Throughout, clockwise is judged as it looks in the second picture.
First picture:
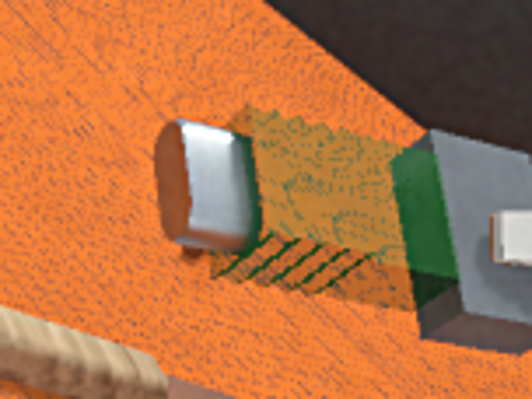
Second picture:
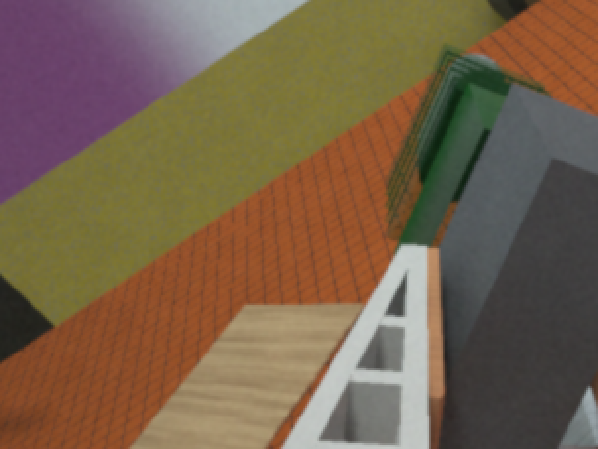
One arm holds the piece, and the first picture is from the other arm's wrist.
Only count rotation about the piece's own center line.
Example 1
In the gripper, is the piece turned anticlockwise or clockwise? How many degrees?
clockwise, 17°
